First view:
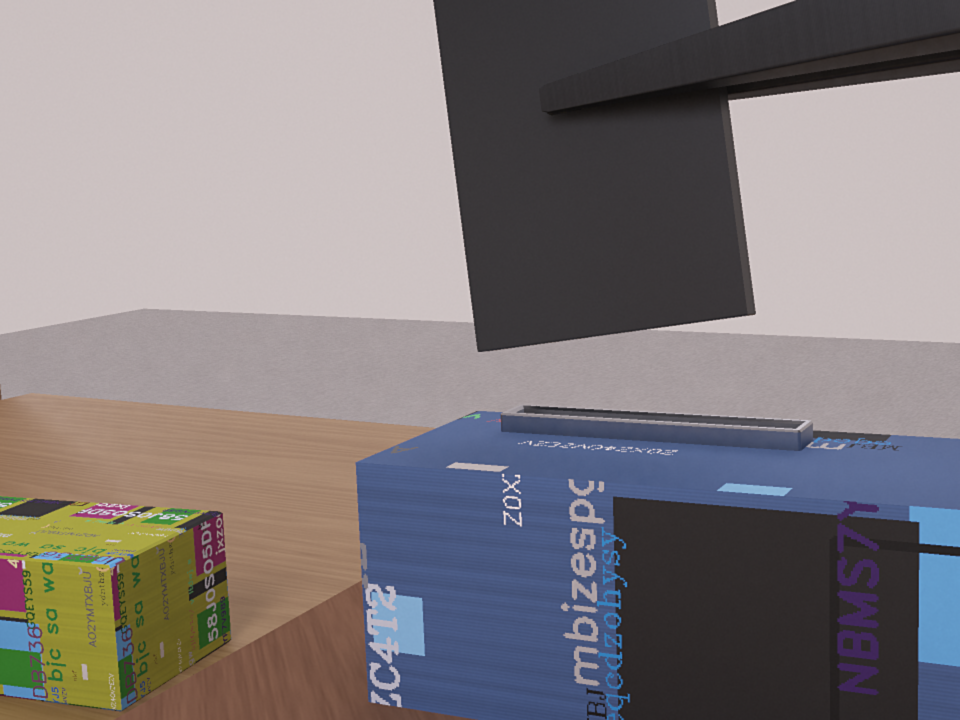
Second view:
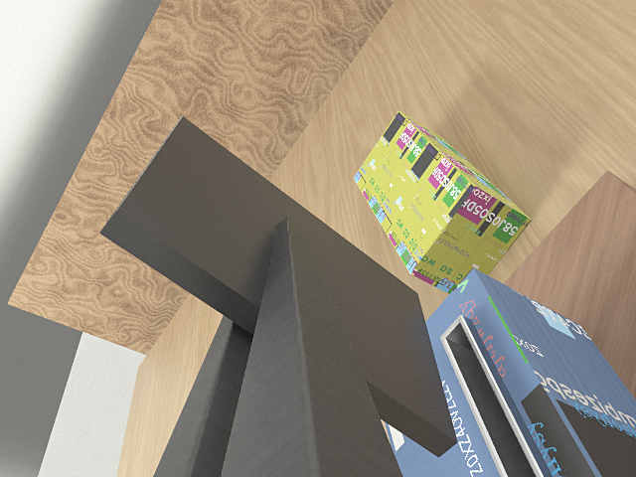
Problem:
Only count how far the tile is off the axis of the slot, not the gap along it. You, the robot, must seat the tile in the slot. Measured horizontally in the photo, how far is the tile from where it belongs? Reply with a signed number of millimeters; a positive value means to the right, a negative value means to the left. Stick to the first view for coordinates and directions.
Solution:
-8 mm
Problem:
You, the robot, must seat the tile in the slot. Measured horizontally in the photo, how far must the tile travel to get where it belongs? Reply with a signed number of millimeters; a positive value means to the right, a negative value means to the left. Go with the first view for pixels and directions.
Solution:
+8 mm
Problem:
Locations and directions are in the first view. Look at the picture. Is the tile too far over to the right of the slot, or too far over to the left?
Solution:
left
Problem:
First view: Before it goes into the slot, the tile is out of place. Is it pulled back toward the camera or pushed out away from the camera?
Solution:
Pushed out
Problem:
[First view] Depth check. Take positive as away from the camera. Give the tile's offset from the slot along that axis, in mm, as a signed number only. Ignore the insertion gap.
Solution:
+3
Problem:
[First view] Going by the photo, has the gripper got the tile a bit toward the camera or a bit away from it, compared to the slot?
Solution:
A bit away from the camera, 3 mm.
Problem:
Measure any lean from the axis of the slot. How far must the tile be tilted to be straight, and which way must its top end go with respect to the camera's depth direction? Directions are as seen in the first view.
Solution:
9 degrees, top end toward the camera
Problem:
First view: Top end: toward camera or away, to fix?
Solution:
toward
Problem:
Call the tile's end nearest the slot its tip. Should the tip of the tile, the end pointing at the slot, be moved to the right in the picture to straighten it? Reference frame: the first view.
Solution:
No
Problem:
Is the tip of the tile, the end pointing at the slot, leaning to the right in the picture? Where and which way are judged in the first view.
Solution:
Yes
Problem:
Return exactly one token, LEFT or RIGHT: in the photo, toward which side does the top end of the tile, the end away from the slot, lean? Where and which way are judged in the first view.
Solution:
LEFT
